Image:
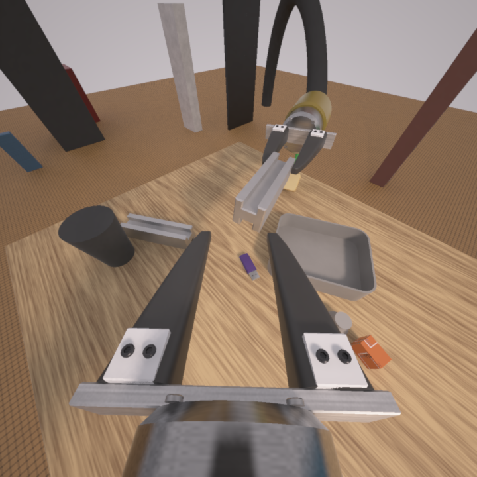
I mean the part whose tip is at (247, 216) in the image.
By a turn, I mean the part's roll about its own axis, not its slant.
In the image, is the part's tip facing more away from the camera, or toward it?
Toward
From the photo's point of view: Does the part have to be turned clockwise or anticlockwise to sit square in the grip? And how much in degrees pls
Anticlockwise, 7°
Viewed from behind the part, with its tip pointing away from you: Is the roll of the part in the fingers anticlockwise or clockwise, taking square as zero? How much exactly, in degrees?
Anticlockwise, 7°
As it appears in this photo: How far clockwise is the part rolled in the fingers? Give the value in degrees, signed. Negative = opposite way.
7
